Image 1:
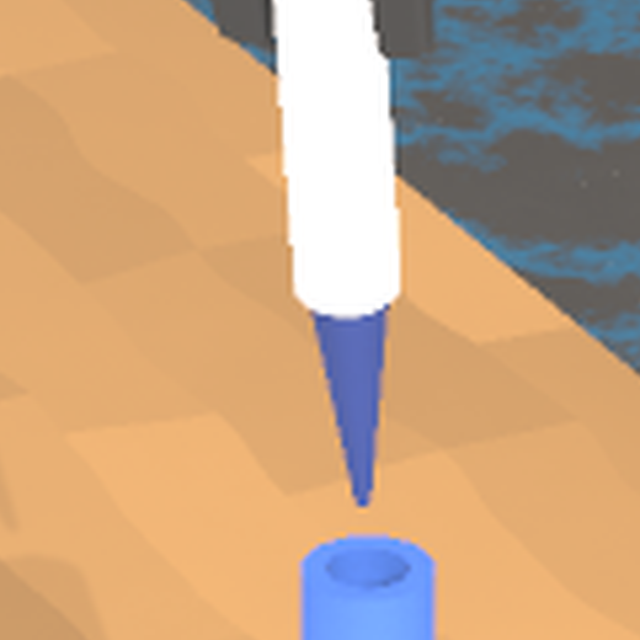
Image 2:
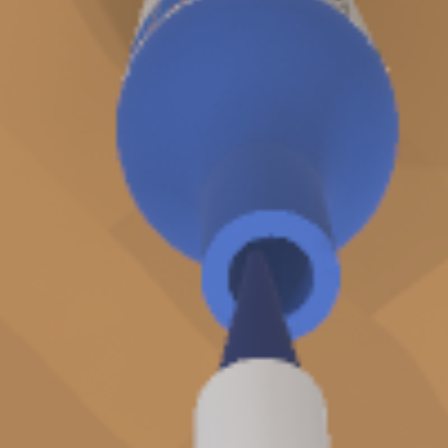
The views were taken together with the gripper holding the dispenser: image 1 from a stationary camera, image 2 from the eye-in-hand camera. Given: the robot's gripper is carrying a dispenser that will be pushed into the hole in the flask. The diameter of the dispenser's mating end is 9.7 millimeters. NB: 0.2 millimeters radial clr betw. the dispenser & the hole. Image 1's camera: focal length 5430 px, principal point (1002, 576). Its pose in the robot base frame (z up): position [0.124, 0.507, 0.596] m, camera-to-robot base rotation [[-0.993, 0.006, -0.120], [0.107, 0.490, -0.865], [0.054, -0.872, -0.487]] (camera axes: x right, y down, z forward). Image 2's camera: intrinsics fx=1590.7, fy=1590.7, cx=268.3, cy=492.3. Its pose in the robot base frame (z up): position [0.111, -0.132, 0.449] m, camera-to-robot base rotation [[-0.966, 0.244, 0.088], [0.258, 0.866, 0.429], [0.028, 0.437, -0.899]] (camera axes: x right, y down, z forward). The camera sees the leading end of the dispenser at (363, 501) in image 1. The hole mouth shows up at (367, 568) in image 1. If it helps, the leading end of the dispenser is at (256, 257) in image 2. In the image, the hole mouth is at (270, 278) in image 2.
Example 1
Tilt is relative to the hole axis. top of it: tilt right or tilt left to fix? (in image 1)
right
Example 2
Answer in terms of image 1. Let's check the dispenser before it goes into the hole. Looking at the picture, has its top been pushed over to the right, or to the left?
Left
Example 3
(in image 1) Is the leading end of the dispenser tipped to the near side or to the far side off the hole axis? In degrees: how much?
9° to the far side
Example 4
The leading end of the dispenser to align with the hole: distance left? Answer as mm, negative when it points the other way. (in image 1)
-0.6
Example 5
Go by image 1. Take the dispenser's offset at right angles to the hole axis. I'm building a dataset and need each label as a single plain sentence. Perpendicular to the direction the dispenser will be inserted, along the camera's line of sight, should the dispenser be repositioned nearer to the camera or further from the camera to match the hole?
It should be repositioned nearer to the camera.
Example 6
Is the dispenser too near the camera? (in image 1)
No
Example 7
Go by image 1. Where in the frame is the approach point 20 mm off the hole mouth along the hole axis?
(367, 422)
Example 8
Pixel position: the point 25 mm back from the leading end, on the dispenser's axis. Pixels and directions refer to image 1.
(351, 335)
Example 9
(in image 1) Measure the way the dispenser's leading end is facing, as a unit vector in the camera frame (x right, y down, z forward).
[-0.02, 0.78, 0.62]
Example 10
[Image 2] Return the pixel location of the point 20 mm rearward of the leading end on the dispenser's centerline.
(259, 348)
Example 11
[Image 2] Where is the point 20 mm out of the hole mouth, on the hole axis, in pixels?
(276, 338)
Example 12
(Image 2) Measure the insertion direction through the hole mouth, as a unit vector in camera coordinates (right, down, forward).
[-0.03, -0.44, 0.90]
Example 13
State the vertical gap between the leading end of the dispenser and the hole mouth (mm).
6.6
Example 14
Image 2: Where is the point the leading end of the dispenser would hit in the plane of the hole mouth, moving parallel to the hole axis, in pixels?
(255, 240)
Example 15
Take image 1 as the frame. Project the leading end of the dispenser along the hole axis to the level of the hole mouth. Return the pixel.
(363, 548)
